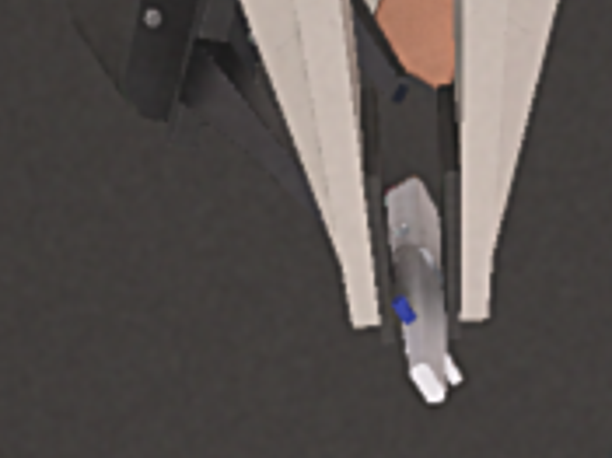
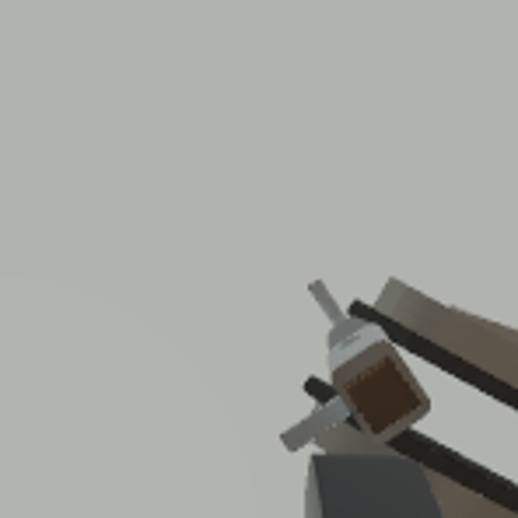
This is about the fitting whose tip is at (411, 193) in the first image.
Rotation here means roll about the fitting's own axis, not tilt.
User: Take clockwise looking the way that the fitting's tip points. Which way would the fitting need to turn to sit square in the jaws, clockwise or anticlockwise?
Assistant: clockwise
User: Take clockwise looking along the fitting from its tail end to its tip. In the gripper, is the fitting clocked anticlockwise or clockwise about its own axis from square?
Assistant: anticlockwise
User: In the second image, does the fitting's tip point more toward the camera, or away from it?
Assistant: toward
